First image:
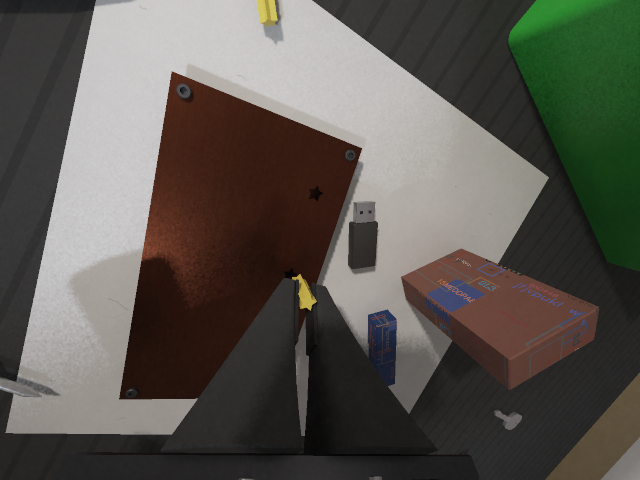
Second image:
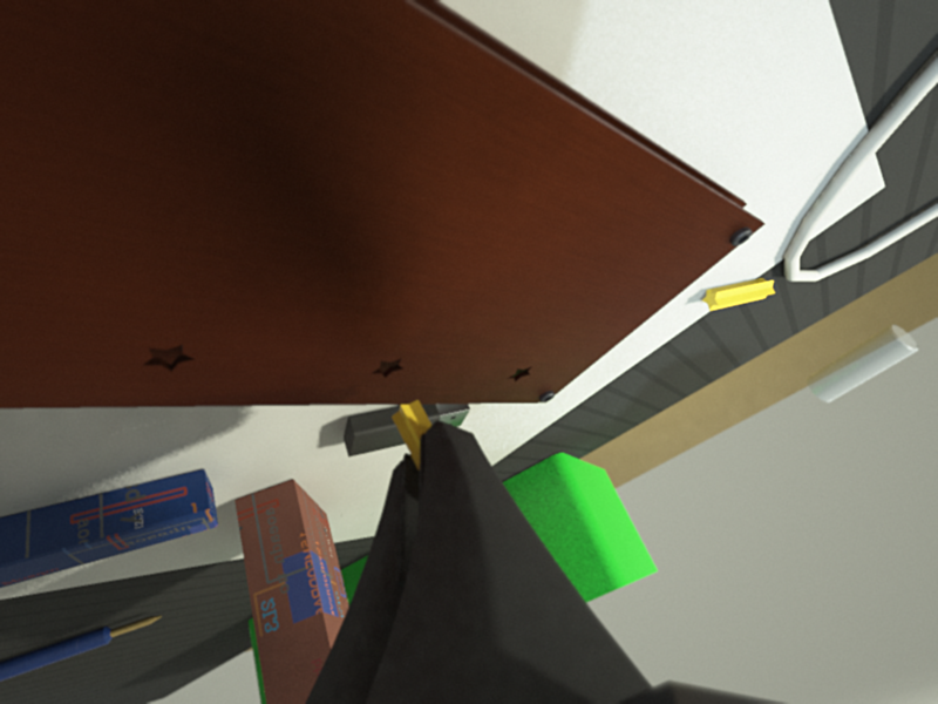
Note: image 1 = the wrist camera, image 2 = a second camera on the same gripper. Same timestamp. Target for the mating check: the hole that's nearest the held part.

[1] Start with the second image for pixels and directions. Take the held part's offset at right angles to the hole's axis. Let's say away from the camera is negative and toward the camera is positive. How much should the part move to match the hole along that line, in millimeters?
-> +3 mm

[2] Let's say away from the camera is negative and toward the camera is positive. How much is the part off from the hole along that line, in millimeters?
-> -3 mm

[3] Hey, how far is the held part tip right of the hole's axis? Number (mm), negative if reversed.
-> +1

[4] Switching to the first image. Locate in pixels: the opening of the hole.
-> [290, 275]

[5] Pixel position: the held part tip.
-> [297, 280]

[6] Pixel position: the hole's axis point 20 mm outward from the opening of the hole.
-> [297, 293]

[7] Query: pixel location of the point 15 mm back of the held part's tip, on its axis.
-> [302, 291]

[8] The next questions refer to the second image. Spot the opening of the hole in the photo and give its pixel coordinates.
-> [388, 368]

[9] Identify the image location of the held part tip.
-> [406, 409]

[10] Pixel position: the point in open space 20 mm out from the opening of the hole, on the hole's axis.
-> [414, 441]

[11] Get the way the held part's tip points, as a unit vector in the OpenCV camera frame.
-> [-0.48, -0.76, 0.44]

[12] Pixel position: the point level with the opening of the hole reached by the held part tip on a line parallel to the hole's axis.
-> [393, 372]

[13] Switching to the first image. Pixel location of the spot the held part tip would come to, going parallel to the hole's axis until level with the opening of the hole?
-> [294, 271]
